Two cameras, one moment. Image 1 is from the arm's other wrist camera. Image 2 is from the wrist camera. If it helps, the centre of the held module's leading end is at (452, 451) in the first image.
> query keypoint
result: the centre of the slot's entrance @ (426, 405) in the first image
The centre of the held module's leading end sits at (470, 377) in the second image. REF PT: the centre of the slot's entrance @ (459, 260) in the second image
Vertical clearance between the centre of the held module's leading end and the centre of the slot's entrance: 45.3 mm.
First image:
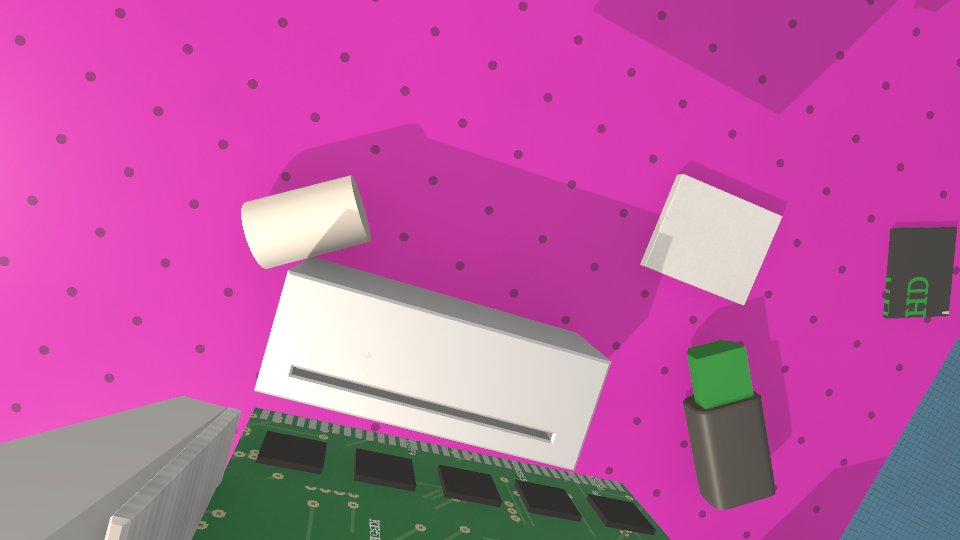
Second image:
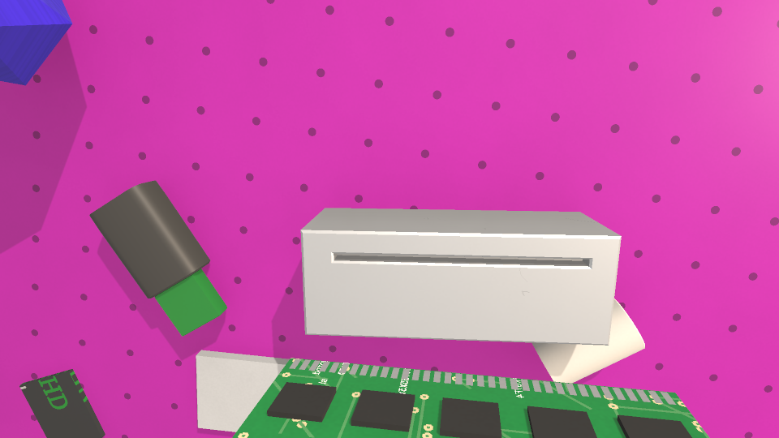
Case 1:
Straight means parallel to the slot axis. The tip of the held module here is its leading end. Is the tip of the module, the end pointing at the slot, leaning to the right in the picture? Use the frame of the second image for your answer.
Yes

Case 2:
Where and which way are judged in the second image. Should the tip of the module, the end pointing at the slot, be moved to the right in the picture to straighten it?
No

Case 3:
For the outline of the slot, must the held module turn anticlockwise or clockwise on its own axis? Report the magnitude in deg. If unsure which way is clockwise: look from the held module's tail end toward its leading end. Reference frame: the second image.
0°

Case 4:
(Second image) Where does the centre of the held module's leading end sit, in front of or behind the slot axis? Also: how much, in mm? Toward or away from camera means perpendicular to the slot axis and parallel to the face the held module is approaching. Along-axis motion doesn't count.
8.5 mm behind

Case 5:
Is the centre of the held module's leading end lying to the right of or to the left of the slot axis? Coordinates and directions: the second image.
Left
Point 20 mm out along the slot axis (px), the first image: (428, 437)
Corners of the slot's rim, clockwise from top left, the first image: (296, 368), (550, 433), (548, 440), (294, 375)
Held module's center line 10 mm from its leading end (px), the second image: (470, 409)
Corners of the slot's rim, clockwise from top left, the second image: (336, 254), (586, 259), (586, 267), (336, 261)
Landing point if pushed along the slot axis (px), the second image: (454, 290)
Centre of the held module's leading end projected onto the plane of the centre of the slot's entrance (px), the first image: (440, 375)

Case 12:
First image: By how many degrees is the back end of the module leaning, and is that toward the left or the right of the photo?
5°, toward the right.

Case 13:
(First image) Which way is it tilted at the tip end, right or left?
left
